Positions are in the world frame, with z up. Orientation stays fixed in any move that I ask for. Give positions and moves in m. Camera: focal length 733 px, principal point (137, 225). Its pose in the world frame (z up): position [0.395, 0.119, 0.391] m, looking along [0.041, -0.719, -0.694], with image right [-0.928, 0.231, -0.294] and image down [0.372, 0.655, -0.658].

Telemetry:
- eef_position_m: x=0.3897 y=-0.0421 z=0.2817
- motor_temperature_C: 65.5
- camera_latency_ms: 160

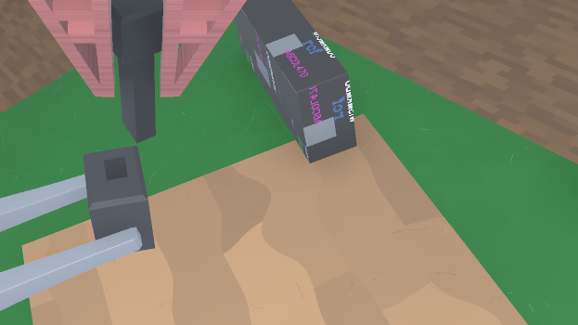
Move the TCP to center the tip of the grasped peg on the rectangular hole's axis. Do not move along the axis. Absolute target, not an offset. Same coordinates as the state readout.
x=0.3982 y=-0.0398 z=0.2833

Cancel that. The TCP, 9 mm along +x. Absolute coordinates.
x=0.3987 y=-0.0421 z=0.2817
